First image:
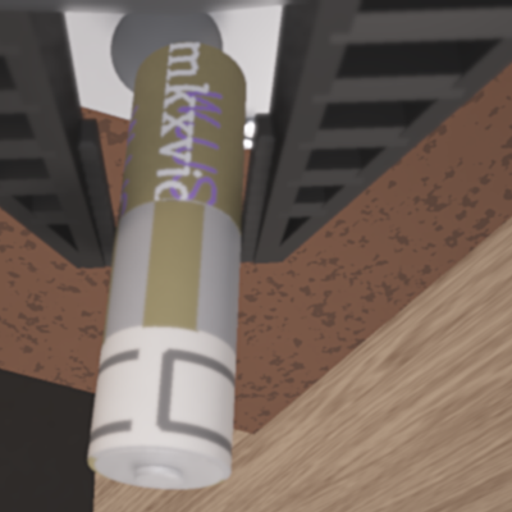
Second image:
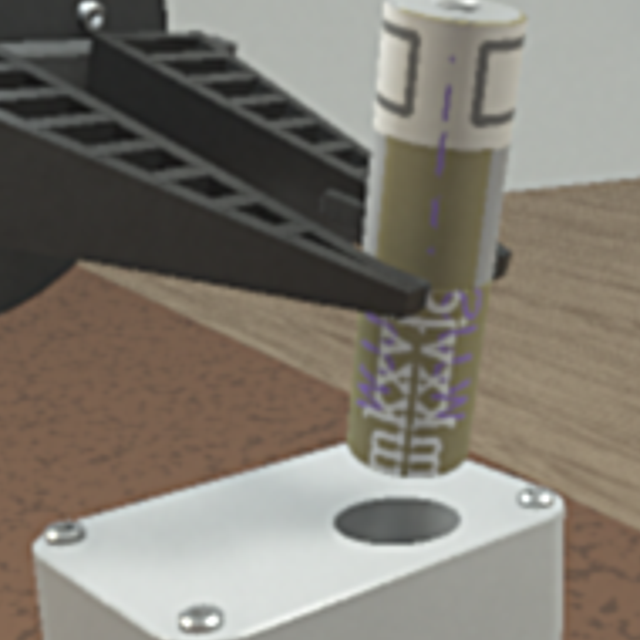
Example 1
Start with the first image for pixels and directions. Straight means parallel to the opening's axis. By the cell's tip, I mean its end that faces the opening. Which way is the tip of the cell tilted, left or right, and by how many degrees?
Right, 5.4 degrees
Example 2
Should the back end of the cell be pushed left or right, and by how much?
Right, 5.4°
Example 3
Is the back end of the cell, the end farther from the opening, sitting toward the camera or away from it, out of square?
Away from it
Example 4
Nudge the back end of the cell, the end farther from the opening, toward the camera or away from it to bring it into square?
Toward the camera
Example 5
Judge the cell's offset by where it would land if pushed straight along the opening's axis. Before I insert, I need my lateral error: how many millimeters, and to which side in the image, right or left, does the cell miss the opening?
3.8 mm, right
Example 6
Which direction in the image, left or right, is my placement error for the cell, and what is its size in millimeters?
Right, 3.8 mm
